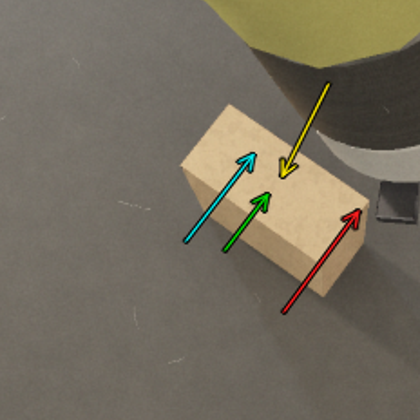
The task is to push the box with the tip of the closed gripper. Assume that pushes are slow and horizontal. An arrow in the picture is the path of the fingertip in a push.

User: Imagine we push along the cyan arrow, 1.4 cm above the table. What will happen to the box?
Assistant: It slides, and turns clockwise by about 50° (seen from above).
